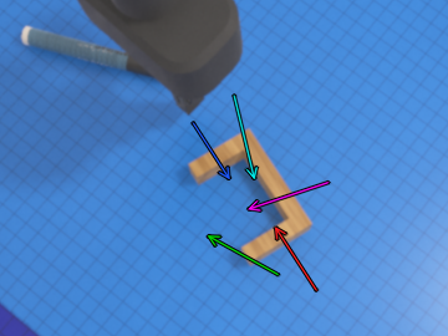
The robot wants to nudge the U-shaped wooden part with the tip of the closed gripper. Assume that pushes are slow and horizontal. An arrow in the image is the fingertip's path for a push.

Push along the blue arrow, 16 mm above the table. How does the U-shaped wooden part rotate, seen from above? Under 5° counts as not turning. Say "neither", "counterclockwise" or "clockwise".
counterclockwise
